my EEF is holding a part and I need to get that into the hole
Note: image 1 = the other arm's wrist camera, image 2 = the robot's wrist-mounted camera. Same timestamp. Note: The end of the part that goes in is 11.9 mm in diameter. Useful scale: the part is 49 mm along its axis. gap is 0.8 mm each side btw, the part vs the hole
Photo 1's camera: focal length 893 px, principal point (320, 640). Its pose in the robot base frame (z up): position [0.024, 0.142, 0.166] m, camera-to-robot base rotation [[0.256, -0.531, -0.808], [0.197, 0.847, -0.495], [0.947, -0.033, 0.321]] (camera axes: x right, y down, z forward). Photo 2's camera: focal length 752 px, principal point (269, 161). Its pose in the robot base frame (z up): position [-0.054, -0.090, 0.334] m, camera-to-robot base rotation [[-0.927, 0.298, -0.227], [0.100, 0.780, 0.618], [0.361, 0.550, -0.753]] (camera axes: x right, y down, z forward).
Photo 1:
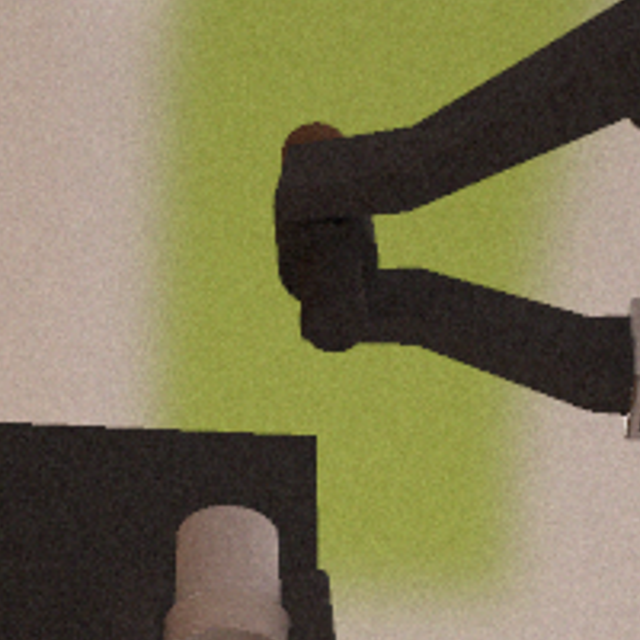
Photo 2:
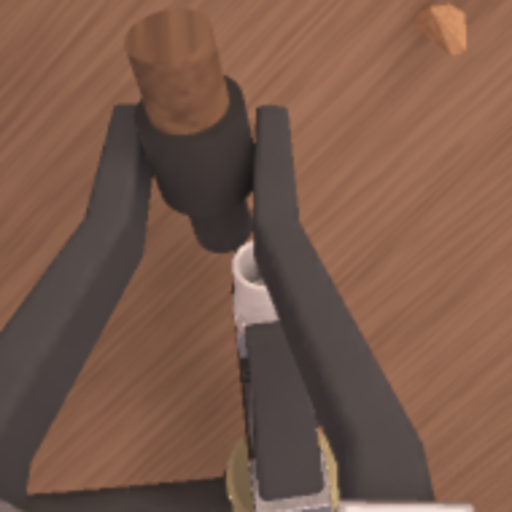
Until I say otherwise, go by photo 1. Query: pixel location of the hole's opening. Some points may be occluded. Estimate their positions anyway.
(227, 538)

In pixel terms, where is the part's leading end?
(336, 329)

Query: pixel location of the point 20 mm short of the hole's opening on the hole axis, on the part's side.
(227, 450)

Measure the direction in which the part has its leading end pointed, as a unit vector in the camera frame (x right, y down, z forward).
[0.08, 0.89, -0.45]

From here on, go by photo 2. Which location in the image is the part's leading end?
(224, 231)

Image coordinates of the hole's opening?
(263, 263)

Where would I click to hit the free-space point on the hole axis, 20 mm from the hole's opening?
(259, 214)

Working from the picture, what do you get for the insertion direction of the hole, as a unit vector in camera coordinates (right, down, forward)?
[0.05, 0.69, 0.72]

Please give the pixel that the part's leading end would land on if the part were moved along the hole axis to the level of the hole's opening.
(239, 336)

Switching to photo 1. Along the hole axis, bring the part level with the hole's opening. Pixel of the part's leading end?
(353, 499)

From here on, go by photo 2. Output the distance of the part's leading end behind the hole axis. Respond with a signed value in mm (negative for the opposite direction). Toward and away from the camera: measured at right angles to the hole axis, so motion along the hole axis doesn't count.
-20.6

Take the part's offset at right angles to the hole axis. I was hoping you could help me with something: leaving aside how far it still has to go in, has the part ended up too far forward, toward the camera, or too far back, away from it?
forward

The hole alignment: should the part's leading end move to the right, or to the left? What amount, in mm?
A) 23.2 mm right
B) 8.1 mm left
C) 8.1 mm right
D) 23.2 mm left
C

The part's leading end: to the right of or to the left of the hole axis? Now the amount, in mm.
Left, 8.1 mm

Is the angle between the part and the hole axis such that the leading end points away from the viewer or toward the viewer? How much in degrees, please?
Toward, 1°

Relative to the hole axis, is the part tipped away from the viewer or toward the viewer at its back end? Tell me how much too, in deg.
Away, 1°

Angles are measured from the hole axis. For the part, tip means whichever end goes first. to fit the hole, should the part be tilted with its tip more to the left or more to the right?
left

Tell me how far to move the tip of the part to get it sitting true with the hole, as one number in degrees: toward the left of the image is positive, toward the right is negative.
5°

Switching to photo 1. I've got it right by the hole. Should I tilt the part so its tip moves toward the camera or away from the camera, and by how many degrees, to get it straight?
Tip toward the camera, 5°
